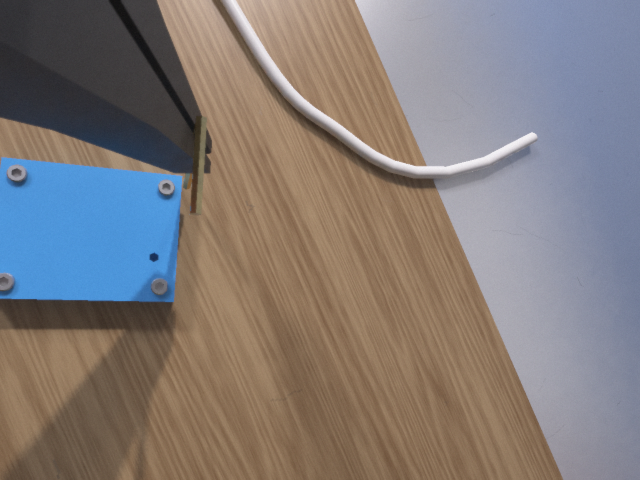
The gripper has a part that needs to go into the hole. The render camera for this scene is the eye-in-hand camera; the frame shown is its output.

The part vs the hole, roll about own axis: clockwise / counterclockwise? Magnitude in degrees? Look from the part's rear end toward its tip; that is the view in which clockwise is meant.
Can't tell exactly from this view: somewhere between 20° clockwise and 9° counterclockwise. A closer look or another angle would help.
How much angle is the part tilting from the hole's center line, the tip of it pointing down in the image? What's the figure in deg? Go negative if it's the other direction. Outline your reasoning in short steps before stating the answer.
Tip at (186, 186)
50 mm back along its center line: (196, 144)
If it were straight, that would be at (196, 144)
The difference has a component of 0.0 px up in the image
At about 3.37 px/mm, that's 0.0 / 3.37 = 0.0 mm
Its rear end leans asin(0.0 / 50) = 0° that way
Final answer: 0
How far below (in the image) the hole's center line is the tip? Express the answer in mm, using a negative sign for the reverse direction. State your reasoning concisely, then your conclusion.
Tip at (186, 186), hole at (153, 257)
Gap along the axis ≈ 0.2 mm
Pushed straight in, it lands at (186, 186)
Its miss has a component of 72.8 px up in the image
Scale that way ≈ 2.59 px/mm
Offset = 72.8 / 2.59 = 28.1 mm
Final answer: -28.1
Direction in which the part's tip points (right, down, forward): [-0.32, 0.14, 0.94]
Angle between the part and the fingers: 23°
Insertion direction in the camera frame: [-0.32, 0.14, 0.94]
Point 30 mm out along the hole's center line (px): (152, 248)
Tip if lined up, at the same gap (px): (153, 257)
